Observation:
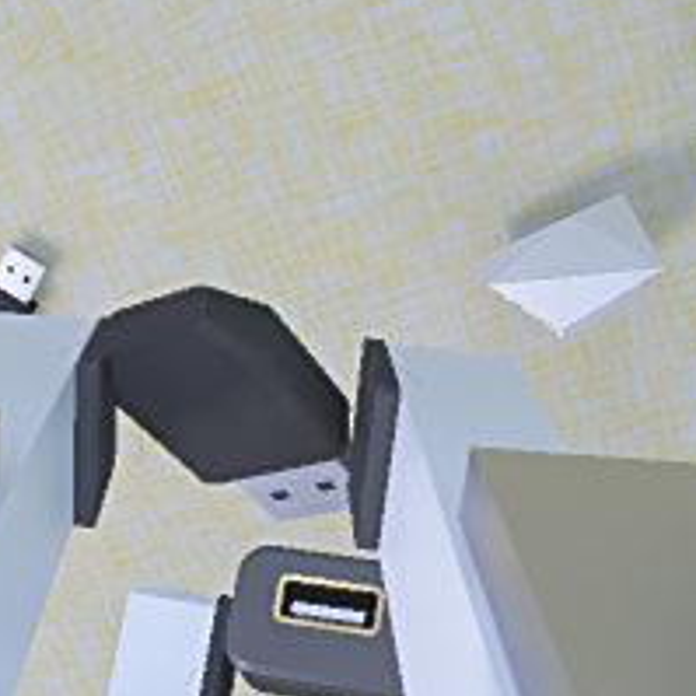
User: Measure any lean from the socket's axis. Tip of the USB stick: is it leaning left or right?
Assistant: Right.
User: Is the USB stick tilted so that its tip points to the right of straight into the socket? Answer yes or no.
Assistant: yes
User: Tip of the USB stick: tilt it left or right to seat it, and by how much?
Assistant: Left by 24°
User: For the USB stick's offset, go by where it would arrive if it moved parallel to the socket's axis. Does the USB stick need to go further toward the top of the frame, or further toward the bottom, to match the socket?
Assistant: Further toward the bottom
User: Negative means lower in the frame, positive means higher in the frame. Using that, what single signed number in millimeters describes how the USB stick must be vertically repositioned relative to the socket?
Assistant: -5.9 mm
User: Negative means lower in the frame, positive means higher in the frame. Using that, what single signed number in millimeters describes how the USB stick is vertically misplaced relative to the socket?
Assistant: +5.9 mm
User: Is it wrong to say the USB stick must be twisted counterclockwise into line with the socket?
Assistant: Yes
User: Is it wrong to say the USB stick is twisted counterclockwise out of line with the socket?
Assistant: No
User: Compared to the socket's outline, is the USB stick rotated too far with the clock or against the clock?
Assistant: against
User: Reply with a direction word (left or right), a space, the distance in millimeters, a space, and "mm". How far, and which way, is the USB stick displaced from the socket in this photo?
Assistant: right 0.8 mm
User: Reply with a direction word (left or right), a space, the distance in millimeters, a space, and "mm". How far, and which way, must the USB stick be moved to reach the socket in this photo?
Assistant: left 0.8 mm
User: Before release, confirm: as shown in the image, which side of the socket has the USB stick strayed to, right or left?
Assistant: Right
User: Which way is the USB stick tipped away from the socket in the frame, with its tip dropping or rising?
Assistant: dropping
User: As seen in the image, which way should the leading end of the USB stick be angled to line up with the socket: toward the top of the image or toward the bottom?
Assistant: top
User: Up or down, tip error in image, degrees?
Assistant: Down 11°
